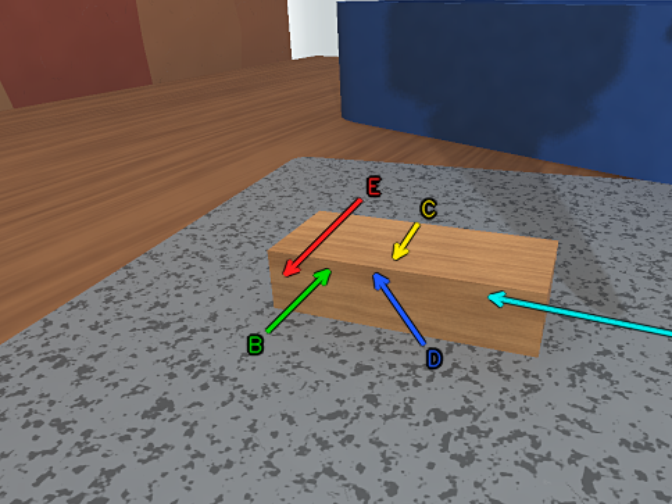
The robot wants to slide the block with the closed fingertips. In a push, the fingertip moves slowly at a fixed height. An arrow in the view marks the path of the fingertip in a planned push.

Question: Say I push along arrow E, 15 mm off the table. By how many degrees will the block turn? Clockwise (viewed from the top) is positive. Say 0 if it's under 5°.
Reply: -43
